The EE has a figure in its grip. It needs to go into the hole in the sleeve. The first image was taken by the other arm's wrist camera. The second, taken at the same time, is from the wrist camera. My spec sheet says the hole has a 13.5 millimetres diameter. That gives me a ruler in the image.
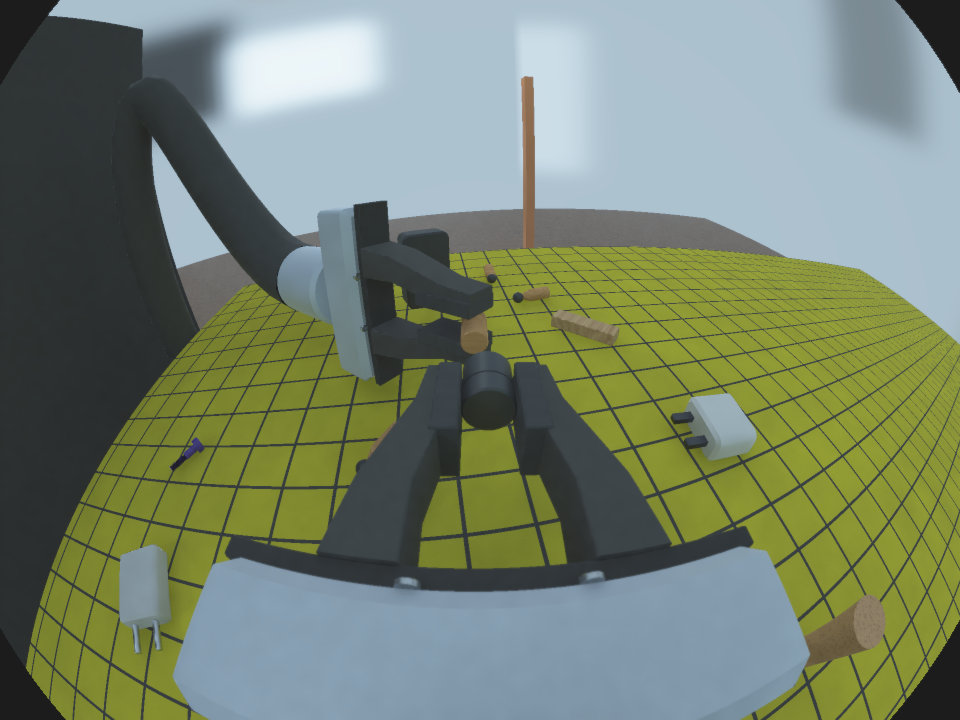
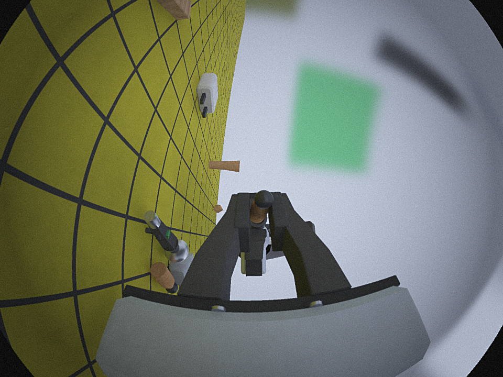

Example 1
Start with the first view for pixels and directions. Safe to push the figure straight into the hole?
No. Tilt the figure's rear end 4° farther from the camera, pivoting on its leading end. Shift the figure 5.0 mm right and 1.9 mm closer to the camera. Then push it straight in.
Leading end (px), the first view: (474, 342)
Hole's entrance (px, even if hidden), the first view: (487, 371)
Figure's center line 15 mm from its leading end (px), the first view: (474, 326)
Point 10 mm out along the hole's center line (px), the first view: (486, 358)
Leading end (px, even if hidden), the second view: (256, 215)
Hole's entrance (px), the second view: (257, 217)
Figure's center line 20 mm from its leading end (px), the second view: (260, 207)
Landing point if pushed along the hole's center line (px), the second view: (255, 222)
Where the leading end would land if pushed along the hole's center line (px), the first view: (474, 375)

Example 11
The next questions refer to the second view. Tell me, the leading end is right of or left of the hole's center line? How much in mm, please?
2.0 mm left

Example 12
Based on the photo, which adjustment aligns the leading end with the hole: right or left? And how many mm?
2.0 mm right
